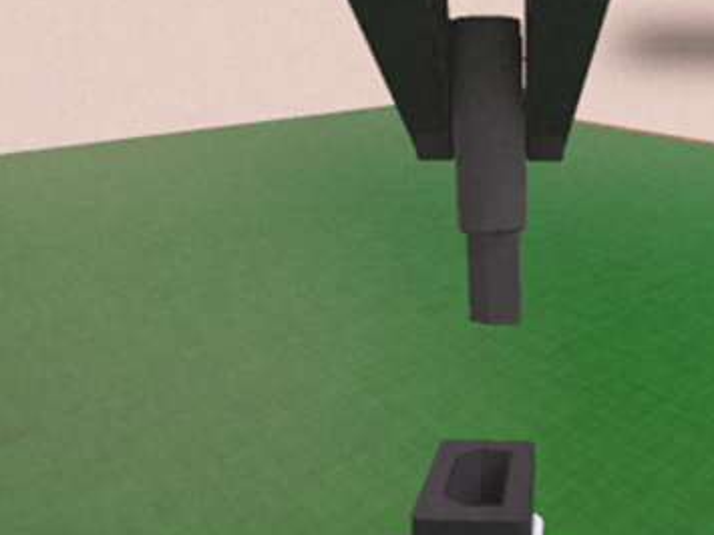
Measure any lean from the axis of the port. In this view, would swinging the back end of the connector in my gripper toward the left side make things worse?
Yes
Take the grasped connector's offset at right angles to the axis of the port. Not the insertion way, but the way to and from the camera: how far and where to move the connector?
4 mm closer to the camera
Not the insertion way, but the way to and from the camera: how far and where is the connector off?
4 mm too far from the camera
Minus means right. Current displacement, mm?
-3 mm
